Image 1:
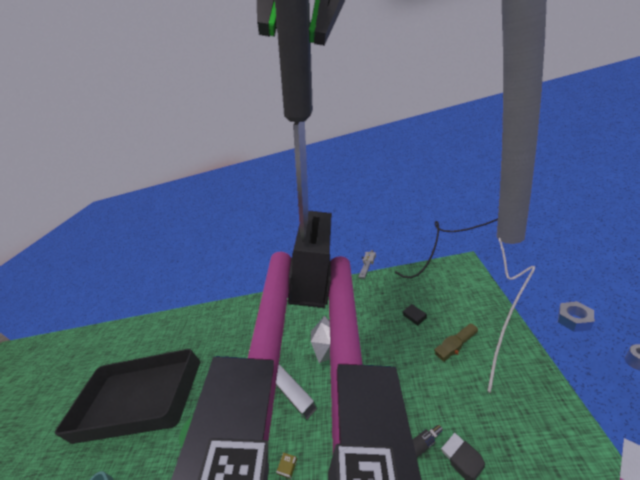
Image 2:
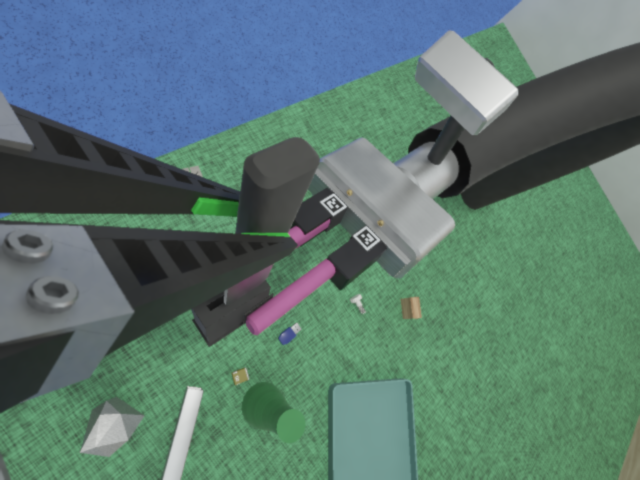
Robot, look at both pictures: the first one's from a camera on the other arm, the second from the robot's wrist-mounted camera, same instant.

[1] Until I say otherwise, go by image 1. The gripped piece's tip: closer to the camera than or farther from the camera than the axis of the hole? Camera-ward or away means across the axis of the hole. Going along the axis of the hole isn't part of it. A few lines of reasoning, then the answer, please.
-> Image 1: tip at (305, 230), hole at (314, 228)
Image 2: tip at (245, 293), hole at (231, 294)
Let g be the gap along the axis, d the offset away from image 1's camera, and s the offset to the right in image 1
s ≈ -4.9 mm
In image 1 it looks -1.2 mm out along the axis: 0.85 g + 0.52 d + 0.01 s = -1.2
In image 2 it looks 7.6 mm across the axis (right is positive): -0.85 d - 0.53 s = 7.6
Solving: g = 2.2 mm, d = -5.9 mm
So: Closer

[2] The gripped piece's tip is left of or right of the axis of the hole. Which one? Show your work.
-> Tip at (305, 230), hole at (314, 228)
Gap along the axis ≈ 2.2 mm
Pushed straight in, it lands at (304, 233)
Its miss has a component of 9.3 px left
Scale that way ≈ 1.87 px/mm
Offset = 9.3 / 1.87 = 5.0 mm
So: Left

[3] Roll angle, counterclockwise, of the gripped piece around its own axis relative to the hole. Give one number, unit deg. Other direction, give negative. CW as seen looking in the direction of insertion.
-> 1

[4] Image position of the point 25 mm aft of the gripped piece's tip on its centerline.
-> (302, 185)

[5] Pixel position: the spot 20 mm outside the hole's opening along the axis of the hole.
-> (317, 195)

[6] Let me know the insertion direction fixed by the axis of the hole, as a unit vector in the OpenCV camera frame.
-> [-0.09, 0.83, 0.55]

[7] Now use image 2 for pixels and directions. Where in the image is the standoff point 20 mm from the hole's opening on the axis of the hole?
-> (230, 280)

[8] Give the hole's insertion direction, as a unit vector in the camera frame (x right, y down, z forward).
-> [-0.21, 0.50, 0.84]

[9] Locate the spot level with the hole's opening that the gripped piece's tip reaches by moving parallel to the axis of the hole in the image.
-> (244, 294)
